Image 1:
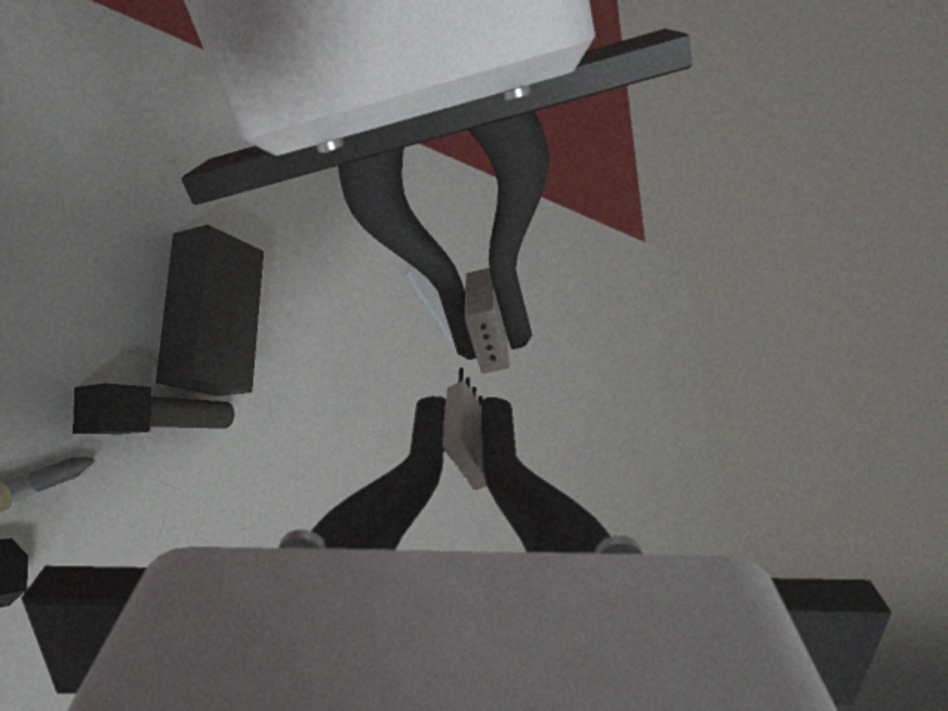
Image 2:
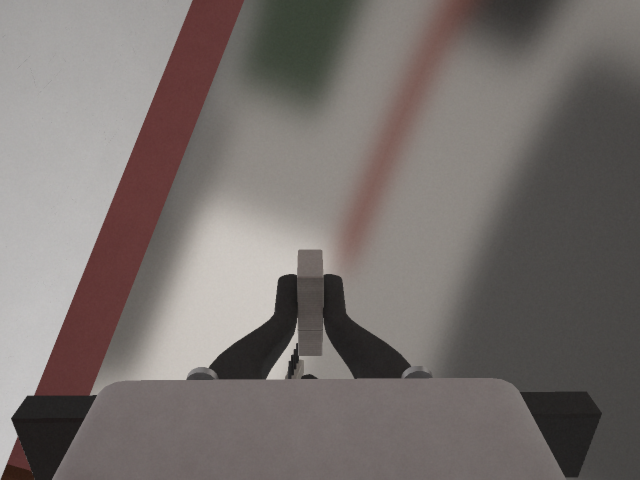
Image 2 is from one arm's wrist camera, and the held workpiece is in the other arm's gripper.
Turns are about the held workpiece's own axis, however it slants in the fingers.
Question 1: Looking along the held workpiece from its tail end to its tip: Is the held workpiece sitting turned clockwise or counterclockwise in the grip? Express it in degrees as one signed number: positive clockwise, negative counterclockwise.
-31.2
